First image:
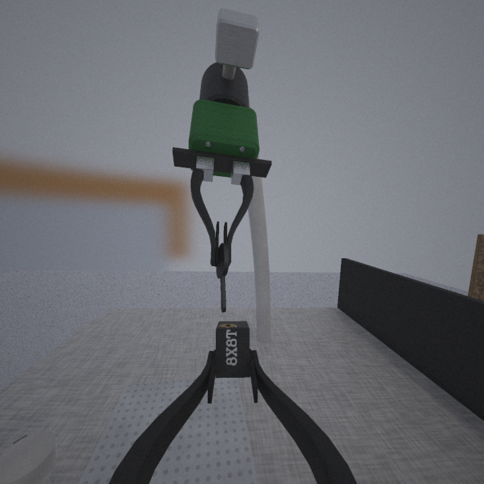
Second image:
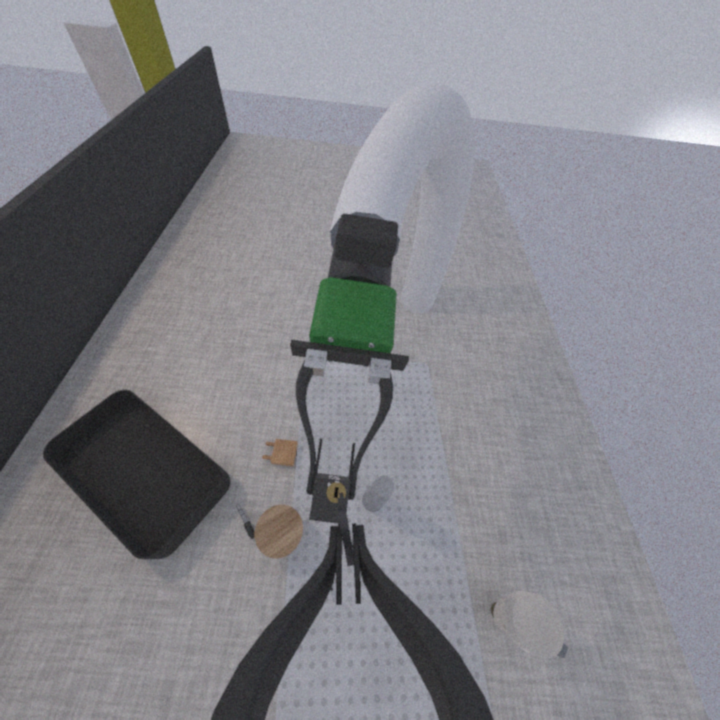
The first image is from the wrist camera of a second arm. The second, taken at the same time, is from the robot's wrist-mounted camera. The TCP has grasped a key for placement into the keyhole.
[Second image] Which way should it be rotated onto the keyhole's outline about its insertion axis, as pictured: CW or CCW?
CW
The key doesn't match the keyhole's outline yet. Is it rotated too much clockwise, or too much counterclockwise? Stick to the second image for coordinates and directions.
It's rotated too much counterclockwise.
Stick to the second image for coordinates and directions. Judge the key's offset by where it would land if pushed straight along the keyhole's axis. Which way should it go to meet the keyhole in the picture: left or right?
Left
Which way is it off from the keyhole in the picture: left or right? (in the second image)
Right
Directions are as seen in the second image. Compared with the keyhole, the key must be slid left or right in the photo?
Left
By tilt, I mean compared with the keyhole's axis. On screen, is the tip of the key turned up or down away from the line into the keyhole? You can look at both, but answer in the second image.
up
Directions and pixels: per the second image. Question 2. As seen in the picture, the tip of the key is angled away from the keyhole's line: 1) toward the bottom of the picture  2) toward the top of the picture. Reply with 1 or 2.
2
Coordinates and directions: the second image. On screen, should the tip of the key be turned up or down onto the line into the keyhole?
down
